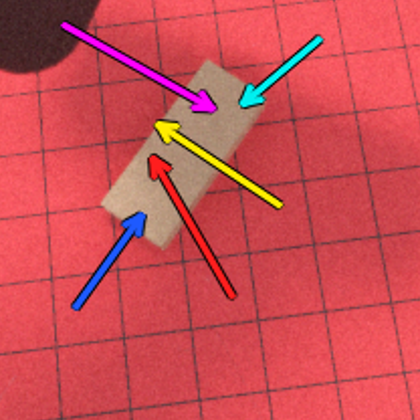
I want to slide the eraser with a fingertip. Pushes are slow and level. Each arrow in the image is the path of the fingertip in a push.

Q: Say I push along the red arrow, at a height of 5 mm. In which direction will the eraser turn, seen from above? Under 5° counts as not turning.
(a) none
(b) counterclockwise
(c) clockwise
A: c
